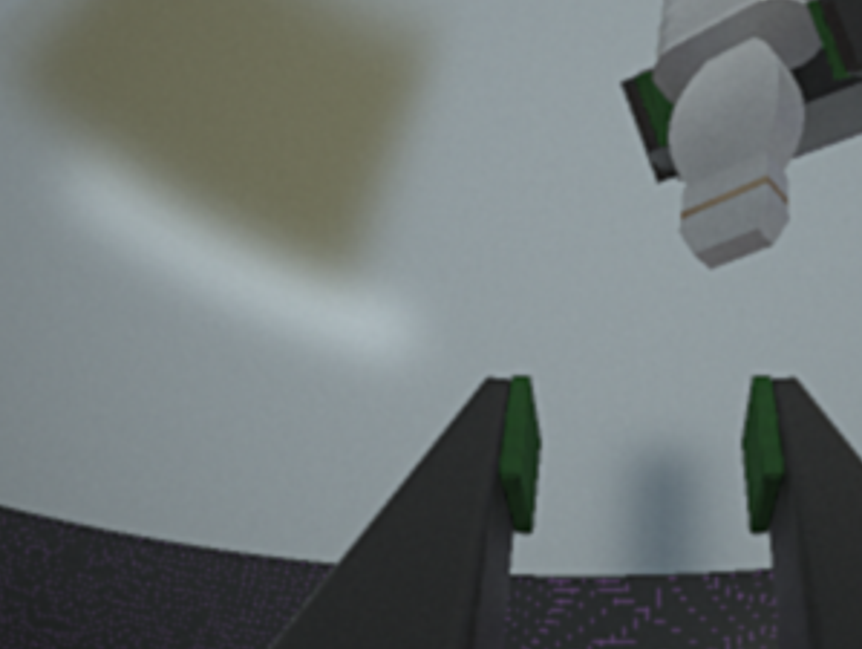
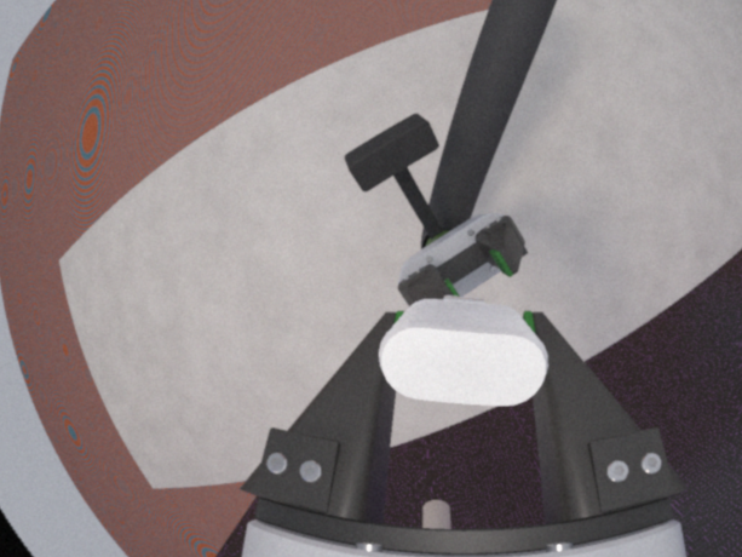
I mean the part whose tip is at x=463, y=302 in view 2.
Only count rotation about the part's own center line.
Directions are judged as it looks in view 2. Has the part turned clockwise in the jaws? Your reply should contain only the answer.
Yes
